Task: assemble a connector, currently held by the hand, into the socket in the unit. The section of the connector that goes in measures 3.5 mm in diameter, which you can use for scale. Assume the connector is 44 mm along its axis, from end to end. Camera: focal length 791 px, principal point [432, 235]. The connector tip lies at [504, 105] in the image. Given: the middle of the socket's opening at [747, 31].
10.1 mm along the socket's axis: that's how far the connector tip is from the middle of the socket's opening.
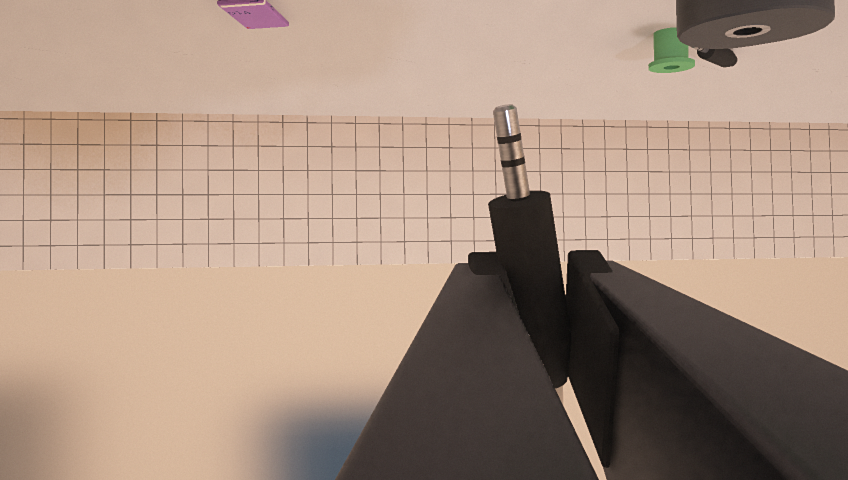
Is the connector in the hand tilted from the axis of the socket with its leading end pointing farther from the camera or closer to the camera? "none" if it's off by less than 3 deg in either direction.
closer
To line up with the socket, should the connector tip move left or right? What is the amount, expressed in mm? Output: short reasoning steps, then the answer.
Leading end at [504, 105], socket at [747, 31]
Gap along the axis ≈ 10.1 mm
Pushed straight in, it lands at [502, 37]
Its miss has a component of 245.7 px left
Scale that way ≈ 7.14 px/mm
Offset = 245.7 / 7.14 = 34.4 mm
Final answer: 34.4 mm right
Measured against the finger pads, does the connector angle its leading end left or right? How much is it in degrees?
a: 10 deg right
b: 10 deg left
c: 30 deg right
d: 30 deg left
b
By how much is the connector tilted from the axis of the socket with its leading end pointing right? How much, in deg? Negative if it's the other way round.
-5
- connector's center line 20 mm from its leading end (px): [525, 237]
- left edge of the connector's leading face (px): [495, 107]
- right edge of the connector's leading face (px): [512, 104]
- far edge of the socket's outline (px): [745, 35]
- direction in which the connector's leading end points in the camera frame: [-0.18, -0.95, -0.26]
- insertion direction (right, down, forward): [-0.02, -1.00, 0.05]
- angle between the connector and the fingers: 86 deg
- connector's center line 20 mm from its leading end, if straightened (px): [507, 244]
